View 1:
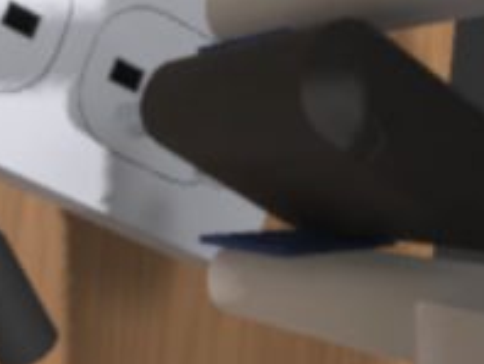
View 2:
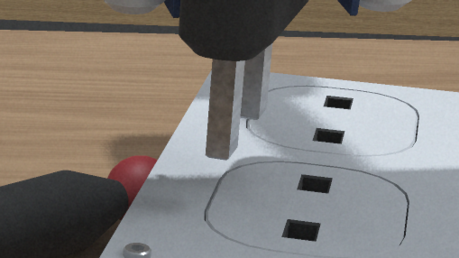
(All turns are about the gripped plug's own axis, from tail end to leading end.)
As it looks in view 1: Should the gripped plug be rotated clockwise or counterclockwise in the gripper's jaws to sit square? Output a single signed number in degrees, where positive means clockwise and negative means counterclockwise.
-29

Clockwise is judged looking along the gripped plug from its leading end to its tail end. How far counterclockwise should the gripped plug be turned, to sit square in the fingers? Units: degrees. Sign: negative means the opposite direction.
-29

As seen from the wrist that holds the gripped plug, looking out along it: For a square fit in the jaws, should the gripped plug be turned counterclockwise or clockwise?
counterclockwise

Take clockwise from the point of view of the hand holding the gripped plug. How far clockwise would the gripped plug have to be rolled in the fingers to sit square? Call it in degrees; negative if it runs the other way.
-29
